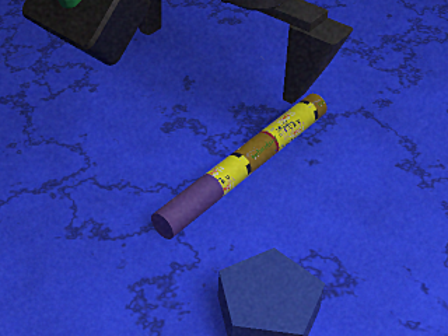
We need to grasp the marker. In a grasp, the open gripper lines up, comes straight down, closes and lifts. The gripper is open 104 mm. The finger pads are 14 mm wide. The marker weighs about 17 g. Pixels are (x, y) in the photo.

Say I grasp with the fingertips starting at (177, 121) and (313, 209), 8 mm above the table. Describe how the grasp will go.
It's held firmly, and lifts cleanly.
